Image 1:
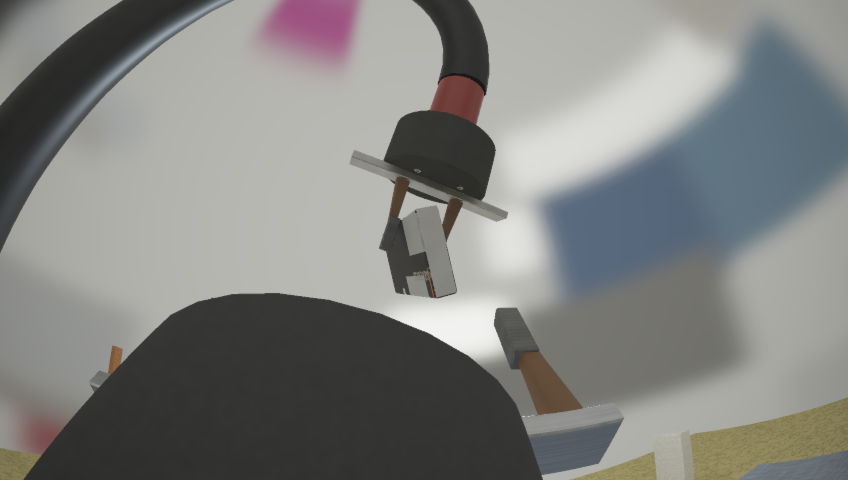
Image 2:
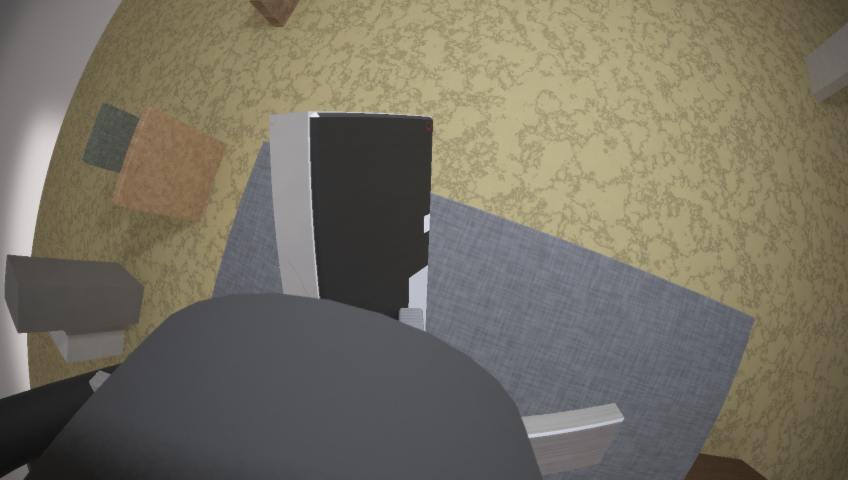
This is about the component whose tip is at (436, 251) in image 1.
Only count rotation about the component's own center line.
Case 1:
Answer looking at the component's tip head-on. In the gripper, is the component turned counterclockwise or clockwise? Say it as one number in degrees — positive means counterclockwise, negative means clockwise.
31

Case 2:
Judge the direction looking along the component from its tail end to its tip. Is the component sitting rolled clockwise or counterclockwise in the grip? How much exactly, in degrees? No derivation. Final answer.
31° clockwise
